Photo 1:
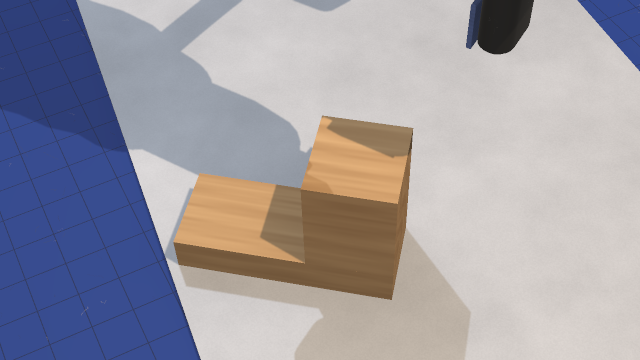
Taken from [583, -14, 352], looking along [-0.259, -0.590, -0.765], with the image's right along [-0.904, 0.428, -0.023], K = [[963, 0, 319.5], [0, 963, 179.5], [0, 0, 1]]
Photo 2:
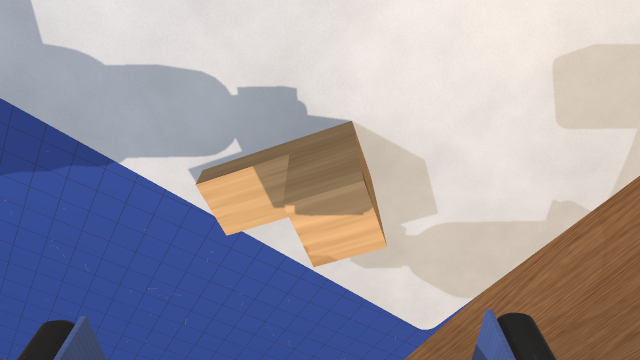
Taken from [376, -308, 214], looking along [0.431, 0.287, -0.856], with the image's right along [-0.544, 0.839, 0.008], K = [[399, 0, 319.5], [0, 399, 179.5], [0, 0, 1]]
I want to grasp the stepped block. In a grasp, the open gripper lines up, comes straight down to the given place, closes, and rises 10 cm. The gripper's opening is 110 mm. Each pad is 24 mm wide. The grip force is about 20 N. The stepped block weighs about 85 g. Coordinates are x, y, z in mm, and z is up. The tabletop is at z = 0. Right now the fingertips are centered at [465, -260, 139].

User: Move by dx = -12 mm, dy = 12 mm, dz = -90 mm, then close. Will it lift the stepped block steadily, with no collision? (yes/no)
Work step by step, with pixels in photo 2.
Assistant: Open fingertips: [220, 175] and [449, 171]
Their height above the table: 49 mm
Way in: clear.
The fingers overlap it by 18 mm from their tips.
Width at the pads: 40 mm
Once gripped, the pads press on it about 10° from head-on.
Weight: about 85 g
Center of mass: [310, 188], 23 mm horizontally from the middle of where it's gripped
The pads can hold that.
Answer: yes

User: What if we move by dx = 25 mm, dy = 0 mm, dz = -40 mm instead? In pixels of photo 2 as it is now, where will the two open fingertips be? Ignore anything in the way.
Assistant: [127, 290] and [399, 286]
